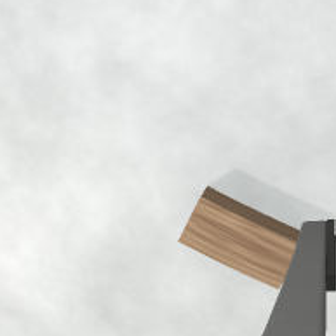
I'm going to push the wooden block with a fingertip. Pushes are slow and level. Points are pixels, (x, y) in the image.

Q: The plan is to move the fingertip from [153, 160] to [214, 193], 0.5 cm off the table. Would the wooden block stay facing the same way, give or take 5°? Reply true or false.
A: false
